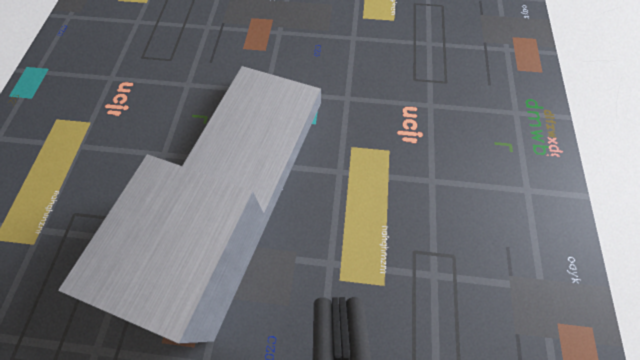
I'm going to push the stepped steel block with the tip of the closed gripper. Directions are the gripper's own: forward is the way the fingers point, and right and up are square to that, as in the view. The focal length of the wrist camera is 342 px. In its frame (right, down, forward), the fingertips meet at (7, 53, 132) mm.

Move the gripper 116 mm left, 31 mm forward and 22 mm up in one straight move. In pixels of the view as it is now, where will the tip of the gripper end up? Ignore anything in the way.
(66, 227)

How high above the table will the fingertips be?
39 mm

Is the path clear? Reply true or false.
false

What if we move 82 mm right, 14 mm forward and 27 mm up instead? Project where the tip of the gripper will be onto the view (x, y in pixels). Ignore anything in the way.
(554, 237)

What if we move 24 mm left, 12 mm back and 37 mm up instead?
(260, 269)

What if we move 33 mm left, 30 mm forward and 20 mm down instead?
(267, 293)

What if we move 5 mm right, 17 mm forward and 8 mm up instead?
(348, 271)

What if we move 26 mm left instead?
(271, 318)
